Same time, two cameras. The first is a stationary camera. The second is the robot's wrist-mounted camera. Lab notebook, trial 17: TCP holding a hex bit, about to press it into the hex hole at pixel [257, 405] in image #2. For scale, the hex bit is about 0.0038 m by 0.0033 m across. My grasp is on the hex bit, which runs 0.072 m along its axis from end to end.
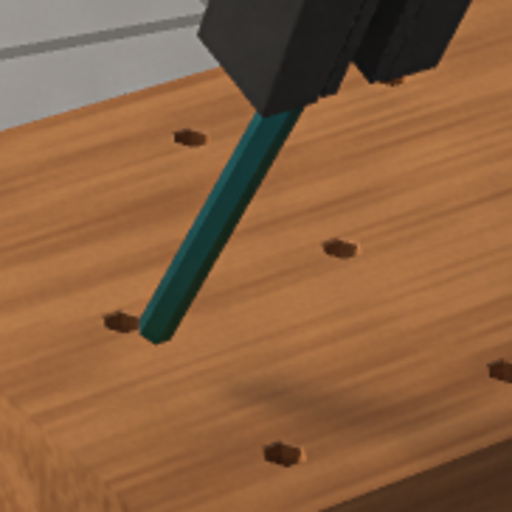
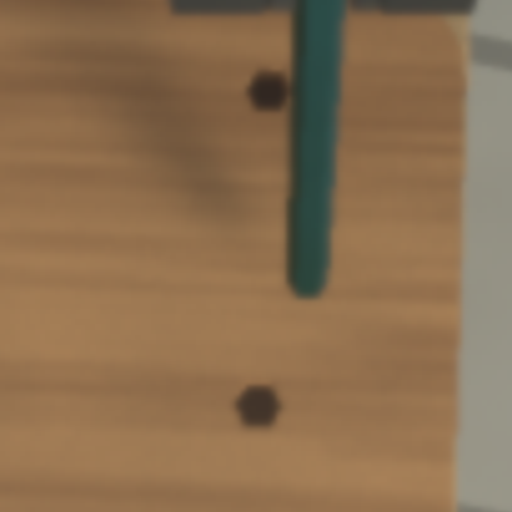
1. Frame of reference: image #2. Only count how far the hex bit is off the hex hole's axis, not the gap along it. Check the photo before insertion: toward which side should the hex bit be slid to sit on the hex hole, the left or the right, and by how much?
The left, 4.1 mm
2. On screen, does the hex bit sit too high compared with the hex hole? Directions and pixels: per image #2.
Yes
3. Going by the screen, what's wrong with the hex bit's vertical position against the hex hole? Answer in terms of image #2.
It's high
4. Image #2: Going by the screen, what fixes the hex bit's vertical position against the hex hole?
Bring it lower
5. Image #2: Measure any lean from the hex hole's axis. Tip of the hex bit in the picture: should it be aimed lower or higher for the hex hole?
higher
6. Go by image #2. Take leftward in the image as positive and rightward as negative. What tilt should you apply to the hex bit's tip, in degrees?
2°
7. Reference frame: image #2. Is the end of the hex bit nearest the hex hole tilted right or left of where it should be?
right
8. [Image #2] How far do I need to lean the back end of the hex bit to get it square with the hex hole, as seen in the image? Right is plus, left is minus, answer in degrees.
2°
